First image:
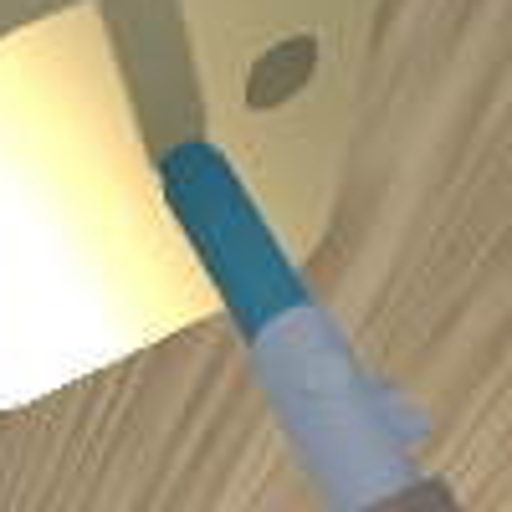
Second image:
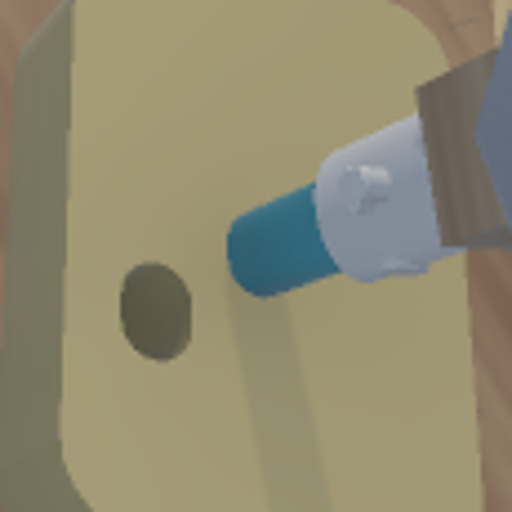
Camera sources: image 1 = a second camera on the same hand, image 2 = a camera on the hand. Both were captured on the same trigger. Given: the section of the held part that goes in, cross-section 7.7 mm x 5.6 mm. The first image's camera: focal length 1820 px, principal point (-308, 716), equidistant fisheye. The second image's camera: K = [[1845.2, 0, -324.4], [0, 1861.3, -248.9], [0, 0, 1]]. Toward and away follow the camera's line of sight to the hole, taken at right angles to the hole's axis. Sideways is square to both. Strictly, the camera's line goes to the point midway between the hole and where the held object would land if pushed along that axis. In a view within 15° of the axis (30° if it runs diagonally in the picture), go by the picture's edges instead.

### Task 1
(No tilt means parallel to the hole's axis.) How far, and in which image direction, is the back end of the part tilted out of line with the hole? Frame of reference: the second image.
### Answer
4.6° to the right

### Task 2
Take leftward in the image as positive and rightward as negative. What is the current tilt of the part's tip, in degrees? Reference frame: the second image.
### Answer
4.6°

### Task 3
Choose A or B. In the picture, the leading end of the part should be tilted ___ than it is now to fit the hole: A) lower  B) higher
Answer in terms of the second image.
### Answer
A

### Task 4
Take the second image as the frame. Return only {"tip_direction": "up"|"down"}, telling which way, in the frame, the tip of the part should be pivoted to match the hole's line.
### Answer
{"tip_direction": "down"}

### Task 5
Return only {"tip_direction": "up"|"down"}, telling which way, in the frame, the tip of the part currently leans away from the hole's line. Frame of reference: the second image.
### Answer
{"tip_direction": "up"}

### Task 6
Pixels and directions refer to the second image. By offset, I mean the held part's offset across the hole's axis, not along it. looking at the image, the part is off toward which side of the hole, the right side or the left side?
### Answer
the right side

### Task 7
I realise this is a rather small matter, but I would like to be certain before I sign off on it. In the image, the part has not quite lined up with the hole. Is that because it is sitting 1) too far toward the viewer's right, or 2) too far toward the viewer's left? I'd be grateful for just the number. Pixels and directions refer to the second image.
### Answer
1

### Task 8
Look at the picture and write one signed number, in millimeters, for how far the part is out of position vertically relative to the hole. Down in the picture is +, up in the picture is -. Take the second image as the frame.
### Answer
-5 mm

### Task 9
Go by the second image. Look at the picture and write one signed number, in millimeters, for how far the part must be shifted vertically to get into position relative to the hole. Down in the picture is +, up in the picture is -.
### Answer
+5 mm

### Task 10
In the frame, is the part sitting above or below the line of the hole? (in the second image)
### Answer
Above

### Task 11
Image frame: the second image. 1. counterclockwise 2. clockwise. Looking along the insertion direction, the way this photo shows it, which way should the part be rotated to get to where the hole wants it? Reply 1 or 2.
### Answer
2

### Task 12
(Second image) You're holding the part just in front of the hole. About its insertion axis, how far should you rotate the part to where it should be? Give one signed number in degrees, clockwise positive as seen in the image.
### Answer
+7.9°
